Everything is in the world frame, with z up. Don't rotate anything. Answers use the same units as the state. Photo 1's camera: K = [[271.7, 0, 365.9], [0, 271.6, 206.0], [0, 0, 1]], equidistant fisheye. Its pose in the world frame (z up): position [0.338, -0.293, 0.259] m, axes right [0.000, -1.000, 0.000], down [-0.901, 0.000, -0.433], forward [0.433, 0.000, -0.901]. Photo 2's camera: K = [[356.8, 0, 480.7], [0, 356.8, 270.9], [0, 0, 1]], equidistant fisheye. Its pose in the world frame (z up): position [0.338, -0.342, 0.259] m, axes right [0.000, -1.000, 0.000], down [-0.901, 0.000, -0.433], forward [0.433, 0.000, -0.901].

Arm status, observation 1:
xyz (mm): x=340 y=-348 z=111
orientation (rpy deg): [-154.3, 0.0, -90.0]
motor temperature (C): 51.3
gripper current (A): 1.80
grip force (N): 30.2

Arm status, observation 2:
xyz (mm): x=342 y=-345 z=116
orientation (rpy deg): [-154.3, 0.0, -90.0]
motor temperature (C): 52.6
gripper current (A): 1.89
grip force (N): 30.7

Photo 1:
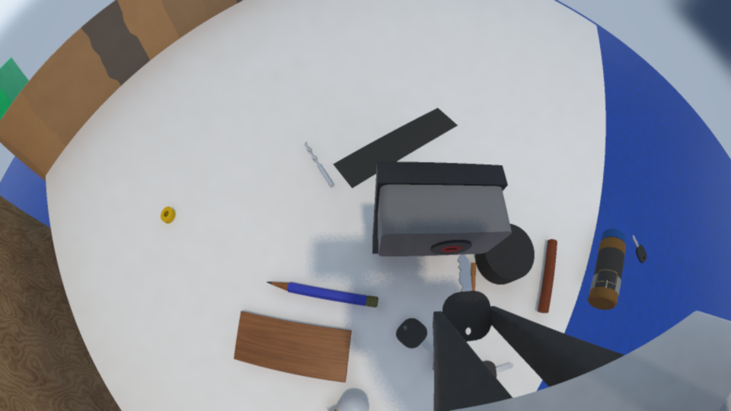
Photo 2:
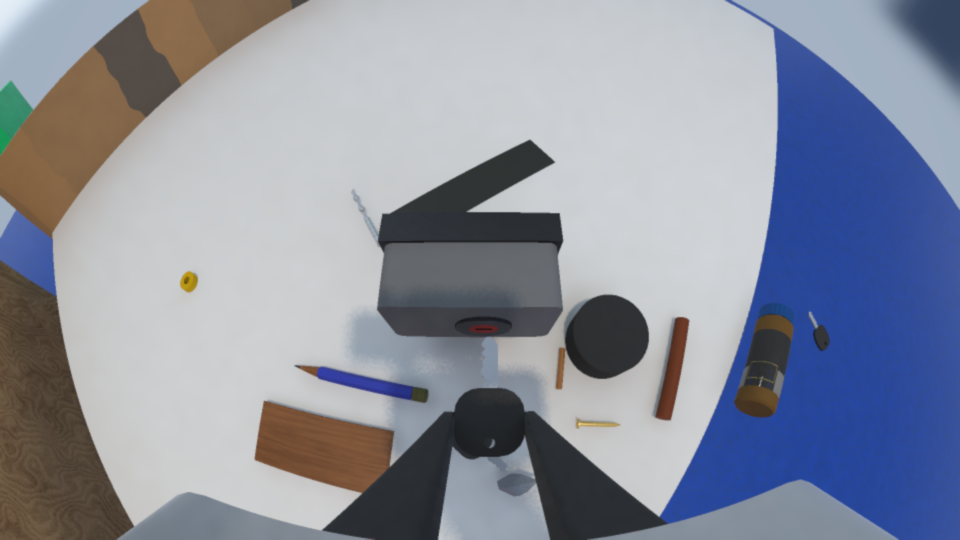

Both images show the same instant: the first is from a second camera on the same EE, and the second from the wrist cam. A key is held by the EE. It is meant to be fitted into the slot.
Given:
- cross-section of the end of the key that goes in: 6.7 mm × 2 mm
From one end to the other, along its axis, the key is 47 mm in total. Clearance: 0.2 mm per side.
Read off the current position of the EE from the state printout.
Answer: x=342 y=-345 z=116

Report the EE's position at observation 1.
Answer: x=340 y=-348 z=111
